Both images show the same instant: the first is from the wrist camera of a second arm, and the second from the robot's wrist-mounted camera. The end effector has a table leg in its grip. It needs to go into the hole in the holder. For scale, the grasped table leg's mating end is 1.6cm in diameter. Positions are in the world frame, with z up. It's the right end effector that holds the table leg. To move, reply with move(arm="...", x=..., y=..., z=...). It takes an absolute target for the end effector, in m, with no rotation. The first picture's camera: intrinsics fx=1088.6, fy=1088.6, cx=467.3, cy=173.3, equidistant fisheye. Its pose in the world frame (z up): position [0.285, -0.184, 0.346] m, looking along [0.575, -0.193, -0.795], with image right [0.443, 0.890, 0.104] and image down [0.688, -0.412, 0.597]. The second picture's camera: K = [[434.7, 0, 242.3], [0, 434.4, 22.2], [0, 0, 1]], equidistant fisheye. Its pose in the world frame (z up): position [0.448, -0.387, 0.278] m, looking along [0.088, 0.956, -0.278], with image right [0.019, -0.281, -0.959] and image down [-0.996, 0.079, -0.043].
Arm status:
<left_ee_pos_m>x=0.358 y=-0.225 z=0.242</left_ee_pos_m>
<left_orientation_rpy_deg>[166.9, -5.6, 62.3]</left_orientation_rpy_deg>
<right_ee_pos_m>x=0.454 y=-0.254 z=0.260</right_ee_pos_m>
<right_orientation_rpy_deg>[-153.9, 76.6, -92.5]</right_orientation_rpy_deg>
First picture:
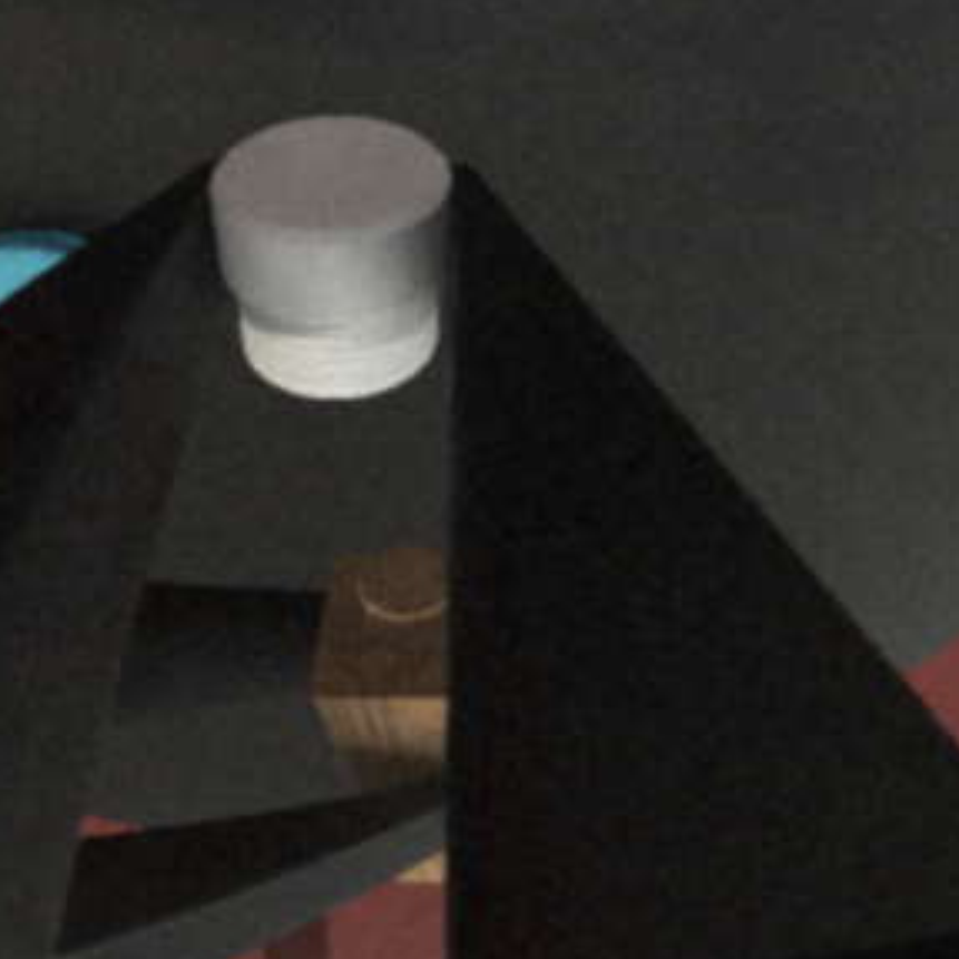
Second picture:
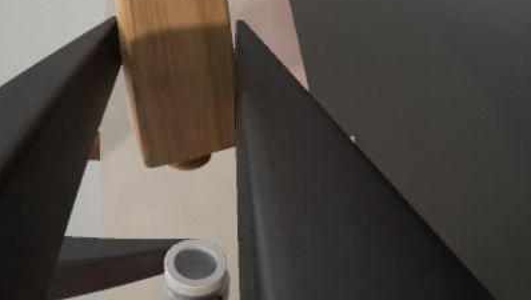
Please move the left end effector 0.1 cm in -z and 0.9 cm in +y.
move(arm="left", x=0.358, y=-0.216, z=0.241)
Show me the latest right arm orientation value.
[-153.9, 76.6, -92.5]
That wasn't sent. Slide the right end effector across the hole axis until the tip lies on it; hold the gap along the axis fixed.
move(arm="right", x=0.451, y=-0.260, z=0.260)
